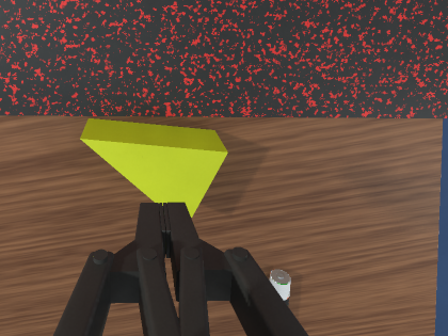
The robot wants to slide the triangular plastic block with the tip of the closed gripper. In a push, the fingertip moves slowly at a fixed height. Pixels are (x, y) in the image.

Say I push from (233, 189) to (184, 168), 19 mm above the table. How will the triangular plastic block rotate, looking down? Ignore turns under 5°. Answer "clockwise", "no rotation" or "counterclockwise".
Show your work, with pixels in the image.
In the image, it goes mostly left.
The center of mass is at (163, 160).
The push's line passes through the center of mass.
Pushing left, through the center of mass, slides it with almost no turn.
Answer: no rotation
